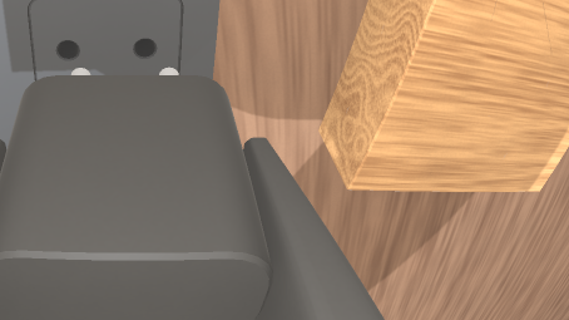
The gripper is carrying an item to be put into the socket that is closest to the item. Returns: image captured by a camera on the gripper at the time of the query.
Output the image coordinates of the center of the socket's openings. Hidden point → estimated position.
(106, 49)

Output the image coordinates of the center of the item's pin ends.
(124, 75)

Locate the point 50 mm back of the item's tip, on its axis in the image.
(123, 261)

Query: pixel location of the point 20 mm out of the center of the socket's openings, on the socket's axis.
(107, 95)

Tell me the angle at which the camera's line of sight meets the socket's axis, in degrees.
29°

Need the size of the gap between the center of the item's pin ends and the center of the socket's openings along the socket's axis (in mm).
16.4 mm

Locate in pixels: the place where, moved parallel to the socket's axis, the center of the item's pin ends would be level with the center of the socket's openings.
(122, 39)

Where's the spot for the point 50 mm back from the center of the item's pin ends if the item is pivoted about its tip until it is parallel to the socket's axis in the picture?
(137, 262)

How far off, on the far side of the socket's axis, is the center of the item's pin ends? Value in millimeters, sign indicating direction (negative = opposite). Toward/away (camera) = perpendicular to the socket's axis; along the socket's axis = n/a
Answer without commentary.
-2.7

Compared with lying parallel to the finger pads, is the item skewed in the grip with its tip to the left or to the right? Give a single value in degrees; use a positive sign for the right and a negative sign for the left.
0

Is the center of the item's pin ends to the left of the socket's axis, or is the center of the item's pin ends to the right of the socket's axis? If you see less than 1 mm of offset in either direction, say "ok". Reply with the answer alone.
Right

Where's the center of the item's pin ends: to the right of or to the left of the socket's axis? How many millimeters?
Right, 3.9 mm

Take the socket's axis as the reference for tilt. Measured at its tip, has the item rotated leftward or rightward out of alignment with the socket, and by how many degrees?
Rightward, 2°

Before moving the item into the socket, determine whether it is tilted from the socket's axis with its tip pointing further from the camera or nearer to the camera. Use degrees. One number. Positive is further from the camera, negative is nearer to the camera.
0

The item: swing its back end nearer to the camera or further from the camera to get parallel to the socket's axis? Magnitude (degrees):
0°

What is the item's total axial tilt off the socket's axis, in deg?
2°

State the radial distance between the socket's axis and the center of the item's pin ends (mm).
4.8 mm
